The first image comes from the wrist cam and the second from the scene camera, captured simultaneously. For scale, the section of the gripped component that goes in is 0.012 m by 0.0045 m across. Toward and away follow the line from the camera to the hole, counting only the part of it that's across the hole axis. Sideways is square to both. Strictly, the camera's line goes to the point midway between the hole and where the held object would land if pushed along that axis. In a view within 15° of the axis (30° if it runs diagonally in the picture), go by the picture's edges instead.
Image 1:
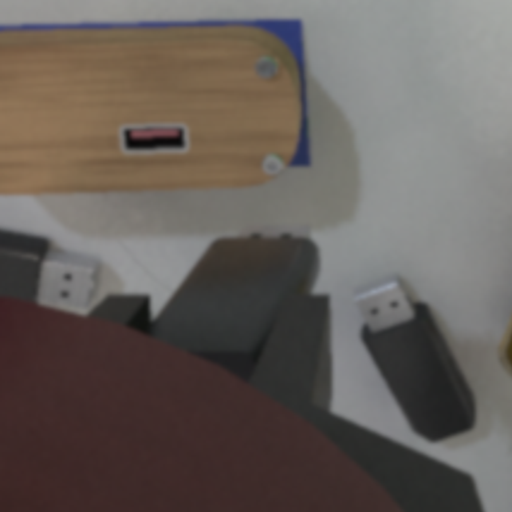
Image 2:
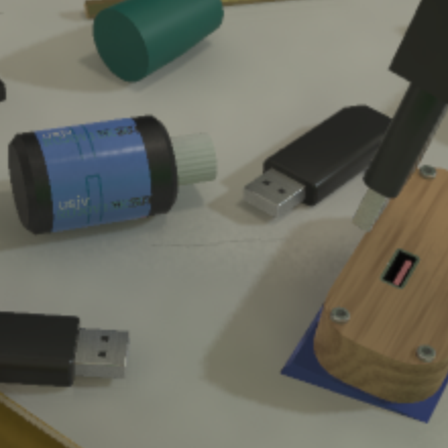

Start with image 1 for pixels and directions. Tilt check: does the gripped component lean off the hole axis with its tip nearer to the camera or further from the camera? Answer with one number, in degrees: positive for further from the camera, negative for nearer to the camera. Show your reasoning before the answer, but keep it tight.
If it were straight, the gripped component would be seen about 27° from end-on
It's seen about 22° from end-on
Its back end leans 27 - 22 = 5° nearer to the camera, so its tip points further from the camera
Answer: 5
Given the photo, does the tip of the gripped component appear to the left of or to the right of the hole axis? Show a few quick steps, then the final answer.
Tip at [277, 236], hole at [154, 138]
Gap along the axis ≈ 35.6 mm
Pushed straight in, it lands at [292, 161]
Its miss has a component of 137.1 px to the right
Scale that way ≈ 4.78 px/mm
Offset = 137.1 / 4.78 = 28.7 mm
Answer: Right
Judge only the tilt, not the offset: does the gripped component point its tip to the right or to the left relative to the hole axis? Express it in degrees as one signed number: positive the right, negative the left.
8
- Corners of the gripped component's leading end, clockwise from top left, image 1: [244, 224], [310, 224], [311, 248], [245, 248]
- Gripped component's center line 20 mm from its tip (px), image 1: [254, 277]
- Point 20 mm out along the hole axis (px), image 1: [132, 176]
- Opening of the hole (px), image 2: [400, 268]
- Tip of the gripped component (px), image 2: [368, 214]
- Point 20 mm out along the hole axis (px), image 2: [420, 207]
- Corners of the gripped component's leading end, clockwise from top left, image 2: [368, 196], [386, 206], [368, 233], [350, 222]
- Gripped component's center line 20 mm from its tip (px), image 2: [404, 144]
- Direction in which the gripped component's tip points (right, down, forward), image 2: [-0.38, 0.67, 0.63]
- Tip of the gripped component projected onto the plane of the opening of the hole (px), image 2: [334, 328]
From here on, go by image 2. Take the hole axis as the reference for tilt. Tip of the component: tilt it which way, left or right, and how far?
9° to the right
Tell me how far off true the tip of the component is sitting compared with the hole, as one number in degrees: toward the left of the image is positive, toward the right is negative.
9°
